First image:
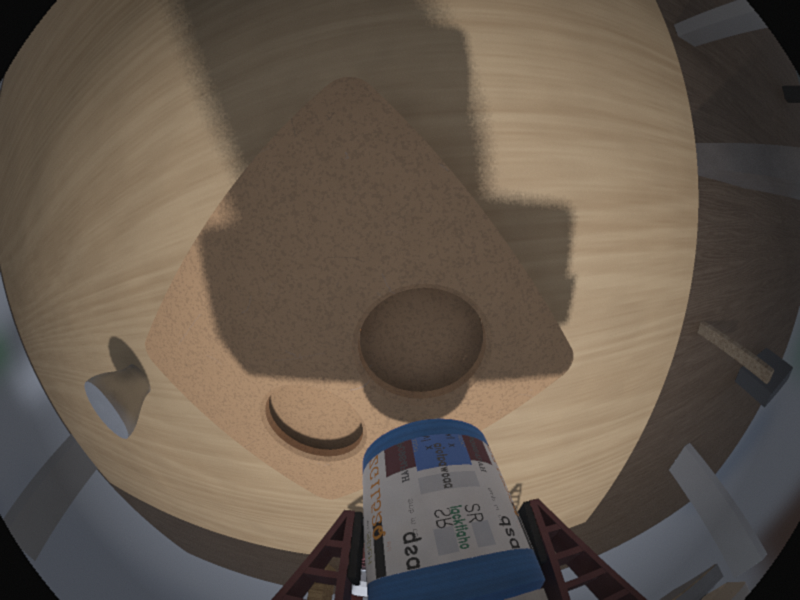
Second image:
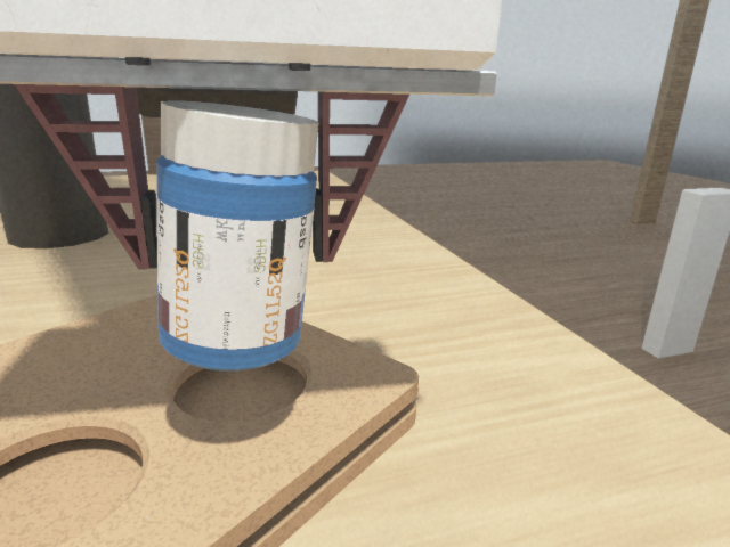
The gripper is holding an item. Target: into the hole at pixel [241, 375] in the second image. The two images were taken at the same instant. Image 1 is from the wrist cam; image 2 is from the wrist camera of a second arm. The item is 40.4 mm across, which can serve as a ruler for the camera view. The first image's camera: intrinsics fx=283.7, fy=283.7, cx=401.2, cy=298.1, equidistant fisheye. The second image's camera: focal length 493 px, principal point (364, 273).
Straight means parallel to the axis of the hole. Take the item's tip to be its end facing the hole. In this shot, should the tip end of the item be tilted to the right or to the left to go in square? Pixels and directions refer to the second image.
It should be tilted to the right.
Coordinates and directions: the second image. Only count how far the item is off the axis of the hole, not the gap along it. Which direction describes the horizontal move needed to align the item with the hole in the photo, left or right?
Right
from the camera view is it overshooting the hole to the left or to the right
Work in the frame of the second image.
to the left
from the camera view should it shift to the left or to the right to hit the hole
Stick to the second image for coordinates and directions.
to the right
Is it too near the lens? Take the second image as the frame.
Yes
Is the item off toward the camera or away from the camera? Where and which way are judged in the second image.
toward the camera
